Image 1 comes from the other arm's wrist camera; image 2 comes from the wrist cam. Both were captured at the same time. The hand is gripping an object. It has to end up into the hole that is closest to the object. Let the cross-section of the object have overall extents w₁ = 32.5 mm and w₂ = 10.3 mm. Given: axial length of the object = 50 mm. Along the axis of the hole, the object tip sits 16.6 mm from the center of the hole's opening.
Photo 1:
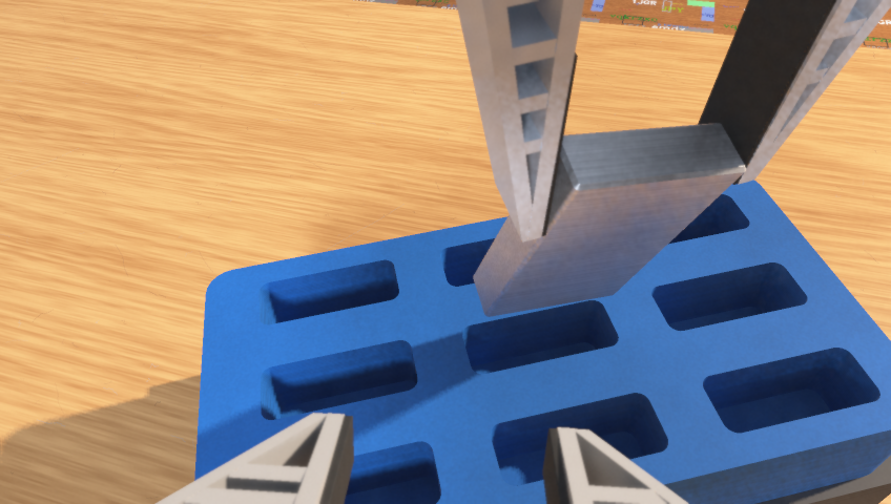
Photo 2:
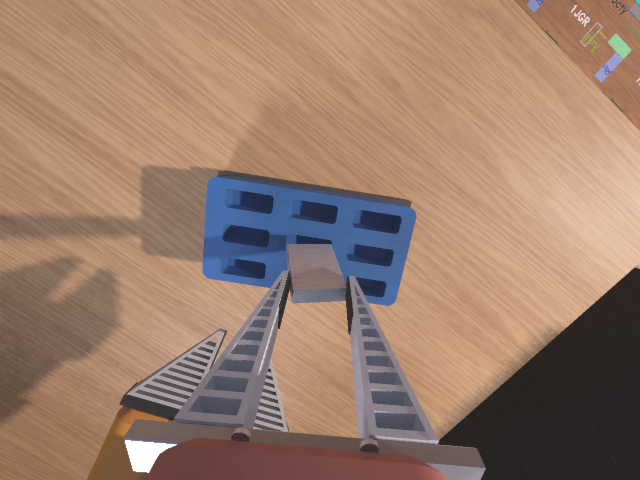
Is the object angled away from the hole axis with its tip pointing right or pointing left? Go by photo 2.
Left
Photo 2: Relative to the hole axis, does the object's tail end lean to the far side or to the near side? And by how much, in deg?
15 deg to the far side
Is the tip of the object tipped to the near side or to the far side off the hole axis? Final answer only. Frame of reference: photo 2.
Near side
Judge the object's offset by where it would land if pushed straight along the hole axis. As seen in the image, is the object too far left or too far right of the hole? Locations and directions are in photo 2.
Too far right
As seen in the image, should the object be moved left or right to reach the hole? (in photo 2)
Left
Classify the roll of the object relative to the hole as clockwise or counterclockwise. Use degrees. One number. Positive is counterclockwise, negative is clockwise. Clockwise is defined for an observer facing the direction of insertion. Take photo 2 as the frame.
5
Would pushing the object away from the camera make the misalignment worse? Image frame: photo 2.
No
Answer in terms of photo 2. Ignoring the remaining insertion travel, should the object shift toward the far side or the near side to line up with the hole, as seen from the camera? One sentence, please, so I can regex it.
It should shift toward the far side.
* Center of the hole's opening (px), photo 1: [539, 335]
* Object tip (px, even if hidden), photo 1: [544, 286]
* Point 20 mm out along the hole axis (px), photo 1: [544, 283]
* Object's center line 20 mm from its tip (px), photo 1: [580, 242]
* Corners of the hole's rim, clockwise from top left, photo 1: [459, 327], [600, 298], [622, 344], [473, 376]
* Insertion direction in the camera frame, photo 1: [0.06, 0.67, 0.74]
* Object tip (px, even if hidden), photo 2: [308, 249]
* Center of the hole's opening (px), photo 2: [308, 245]
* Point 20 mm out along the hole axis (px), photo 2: [306, 253]
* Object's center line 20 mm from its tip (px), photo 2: [312, 265]
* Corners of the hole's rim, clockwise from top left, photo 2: [286, 233], [332, 240], [329, 257], [284, 250]
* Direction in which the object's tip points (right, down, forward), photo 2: [-0.17, -0.52, 0.84]
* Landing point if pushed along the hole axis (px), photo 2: [309, 243]
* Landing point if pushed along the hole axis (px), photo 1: [540, 328]
